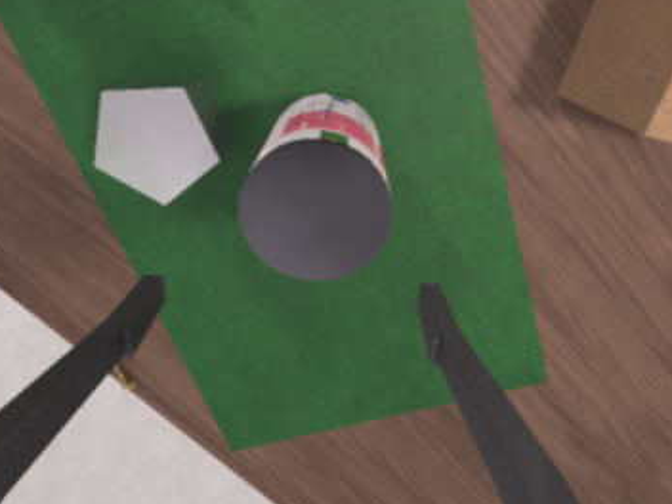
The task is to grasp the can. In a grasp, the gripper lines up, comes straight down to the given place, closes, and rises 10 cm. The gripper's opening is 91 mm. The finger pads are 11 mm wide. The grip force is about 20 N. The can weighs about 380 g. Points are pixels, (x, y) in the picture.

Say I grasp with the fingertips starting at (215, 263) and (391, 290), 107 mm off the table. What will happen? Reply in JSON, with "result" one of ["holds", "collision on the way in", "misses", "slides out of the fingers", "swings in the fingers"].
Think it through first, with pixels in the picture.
Way in: clear.
The fingers overlap it by 3 mm from their tips.
They meet a corner or a slope.
That's too steep for friction to hold.
Answer: {"result": "slides out of the fingers"}
